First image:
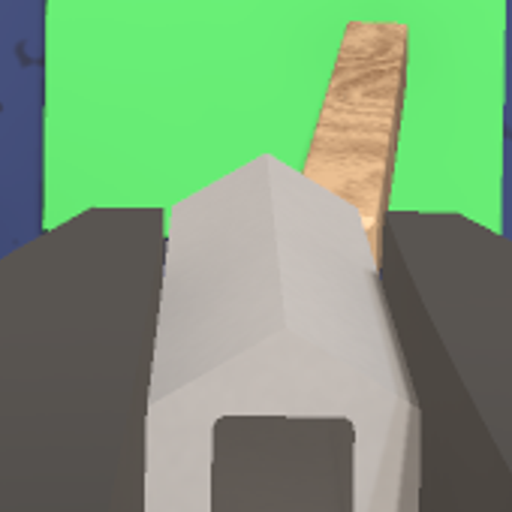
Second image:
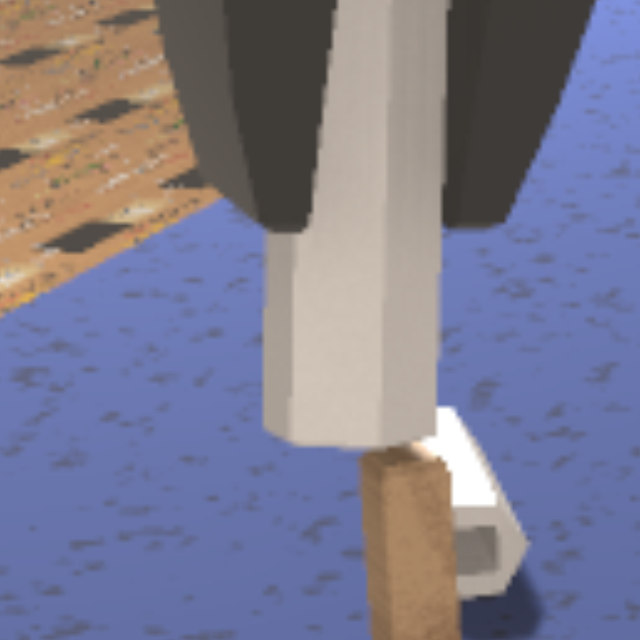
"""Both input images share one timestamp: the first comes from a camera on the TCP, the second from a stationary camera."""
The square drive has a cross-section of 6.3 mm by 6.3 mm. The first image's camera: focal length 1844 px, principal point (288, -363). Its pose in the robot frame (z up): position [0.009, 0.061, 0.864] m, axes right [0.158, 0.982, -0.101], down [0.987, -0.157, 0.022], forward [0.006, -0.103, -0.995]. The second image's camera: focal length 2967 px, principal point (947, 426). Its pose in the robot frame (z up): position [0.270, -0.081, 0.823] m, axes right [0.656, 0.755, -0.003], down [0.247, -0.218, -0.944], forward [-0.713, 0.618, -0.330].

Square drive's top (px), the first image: (331, 262)
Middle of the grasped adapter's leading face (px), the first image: (264, 260)
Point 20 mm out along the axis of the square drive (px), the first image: (305, 381)
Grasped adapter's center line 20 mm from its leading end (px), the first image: (271, 348)
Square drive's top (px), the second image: (403, 453)
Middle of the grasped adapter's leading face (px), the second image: (348, 434)
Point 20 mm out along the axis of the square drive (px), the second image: (388, 232)
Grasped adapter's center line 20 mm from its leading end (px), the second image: (354, 204)
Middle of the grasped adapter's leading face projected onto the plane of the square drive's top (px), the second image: (350, 460)
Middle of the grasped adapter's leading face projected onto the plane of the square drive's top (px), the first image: (267, 248)
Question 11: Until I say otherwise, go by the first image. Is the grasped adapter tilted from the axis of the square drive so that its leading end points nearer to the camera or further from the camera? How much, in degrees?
Further, 8 degrees
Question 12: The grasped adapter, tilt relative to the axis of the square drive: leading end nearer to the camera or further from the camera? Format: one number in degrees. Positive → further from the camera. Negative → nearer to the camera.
8
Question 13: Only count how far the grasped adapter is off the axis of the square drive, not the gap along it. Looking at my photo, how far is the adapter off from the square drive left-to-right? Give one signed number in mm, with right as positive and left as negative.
-4.6 mm
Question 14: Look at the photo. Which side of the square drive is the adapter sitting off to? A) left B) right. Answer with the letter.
A
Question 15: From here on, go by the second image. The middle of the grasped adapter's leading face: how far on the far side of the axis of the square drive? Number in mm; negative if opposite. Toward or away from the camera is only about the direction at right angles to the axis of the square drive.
-0.8
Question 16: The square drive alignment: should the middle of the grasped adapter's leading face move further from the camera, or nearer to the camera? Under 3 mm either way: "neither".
neither
